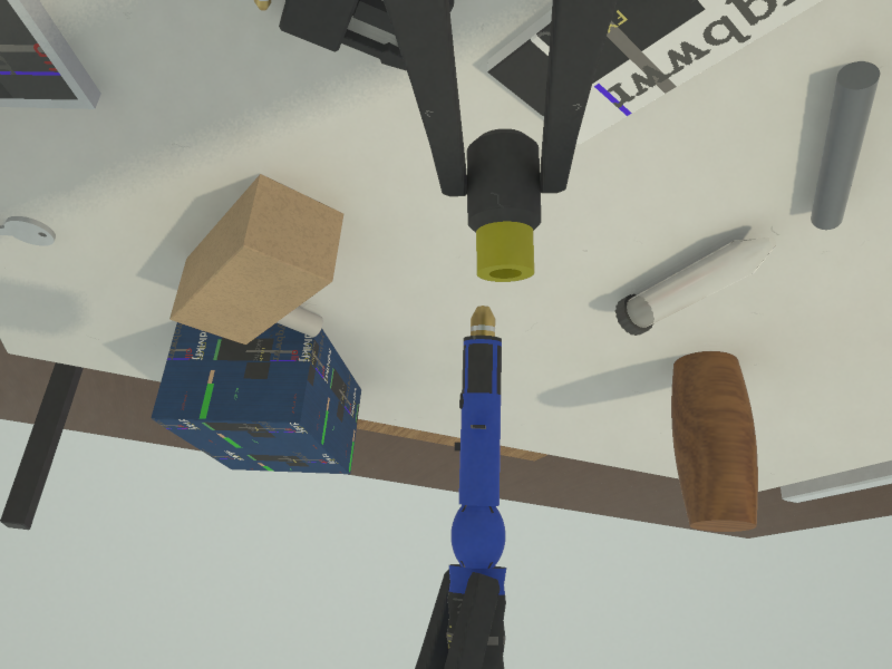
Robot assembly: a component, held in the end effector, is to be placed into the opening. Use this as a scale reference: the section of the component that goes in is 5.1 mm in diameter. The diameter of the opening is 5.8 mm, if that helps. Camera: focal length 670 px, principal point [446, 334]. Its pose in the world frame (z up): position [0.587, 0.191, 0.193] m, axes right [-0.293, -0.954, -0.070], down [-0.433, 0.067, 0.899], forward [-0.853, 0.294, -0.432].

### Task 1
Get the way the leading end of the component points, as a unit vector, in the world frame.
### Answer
[0.25, -0.04, -0.97]
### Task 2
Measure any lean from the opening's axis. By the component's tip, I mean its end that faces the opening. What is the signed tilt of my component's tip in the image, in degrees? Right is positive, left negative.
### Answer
2°
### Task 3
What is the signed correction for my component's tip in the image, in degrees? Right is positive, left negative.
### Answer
-2°
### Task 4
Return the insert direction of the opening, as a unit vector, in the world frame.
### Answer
[0.24, 0.00, -0.97]
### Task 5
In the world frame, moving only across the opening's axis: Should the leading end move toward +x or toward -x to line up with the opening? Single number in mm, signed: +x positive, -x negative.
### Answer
20.0
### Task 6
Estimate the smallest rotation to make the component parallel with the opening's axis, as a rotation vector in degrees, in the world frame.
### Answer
[2, 0, 1]
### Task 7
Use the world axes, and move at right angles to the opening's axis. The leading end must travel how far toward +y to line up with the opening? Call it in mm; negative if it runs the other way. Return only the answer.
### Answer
-9.3
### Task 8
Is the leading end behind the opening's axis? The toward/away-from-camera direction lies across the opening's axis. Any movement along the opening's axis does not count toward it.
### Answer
Yes
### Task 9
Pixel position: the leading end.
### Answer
[483, 307]
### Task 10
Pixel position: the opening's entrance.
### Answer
[505, 273]
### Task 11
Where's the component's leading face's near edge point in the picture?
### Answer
[483, 305]
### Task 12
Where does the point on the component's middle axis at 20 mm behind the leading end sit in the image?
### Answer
[481, 403]
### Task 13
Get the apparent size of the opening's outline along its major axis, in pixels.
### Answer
33
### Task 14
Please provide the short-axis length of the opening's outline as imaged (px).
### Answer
10
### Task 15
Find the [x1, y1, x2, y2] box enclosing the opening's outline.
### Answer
[489, 268, 521, 278]
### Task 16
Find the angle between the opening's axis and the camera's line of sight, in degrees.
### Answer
73
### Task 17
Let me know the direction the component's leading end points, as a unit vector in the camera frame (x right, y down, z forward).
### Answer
[0.03, -0.98, 0.19]
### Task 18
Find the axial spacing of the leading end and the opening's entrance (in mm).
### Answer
0.2
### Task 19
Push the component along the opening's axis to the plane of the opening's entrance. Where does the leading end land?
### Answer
[483, 306]
